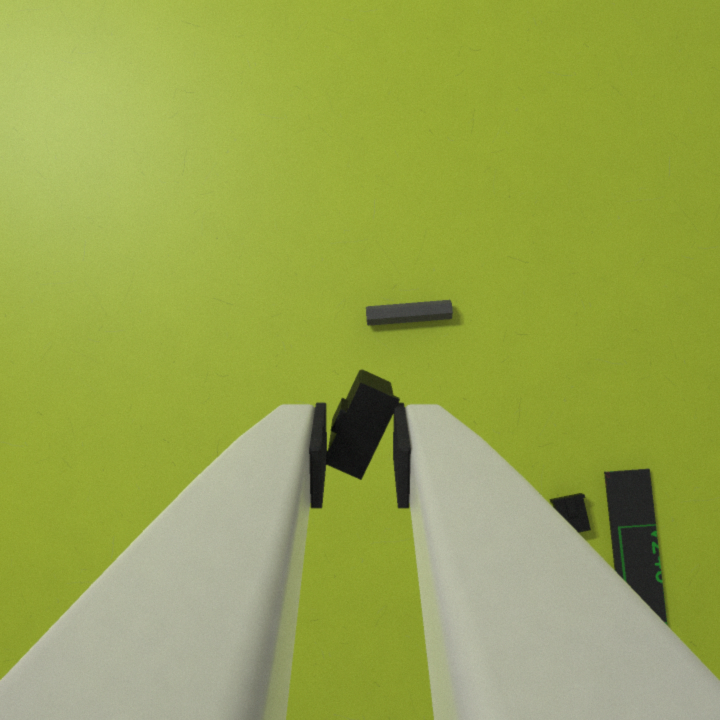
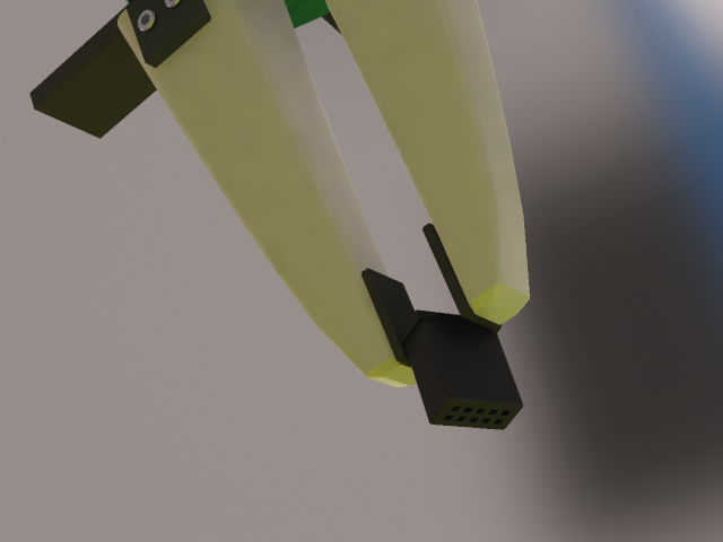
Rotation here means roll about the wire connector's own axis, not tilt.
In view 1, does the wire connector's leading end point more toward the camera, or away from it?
Away

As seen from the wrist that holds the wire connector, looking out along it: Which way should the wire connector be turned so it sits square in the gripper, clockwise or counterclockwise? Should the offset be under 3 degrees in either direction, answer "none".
Counterclockwise

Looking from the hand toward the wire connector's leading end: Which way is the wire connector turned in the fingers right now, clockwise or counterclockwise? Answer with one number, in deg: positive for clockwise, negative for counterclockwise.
25

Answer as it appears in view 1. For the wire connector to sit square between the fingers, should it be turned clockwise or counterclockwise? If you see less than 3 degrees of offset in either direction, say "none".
Counterclockwise

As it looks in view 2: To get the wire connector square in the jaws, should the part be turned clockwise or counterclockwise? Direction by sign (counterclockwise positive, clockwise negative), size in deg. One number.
-25
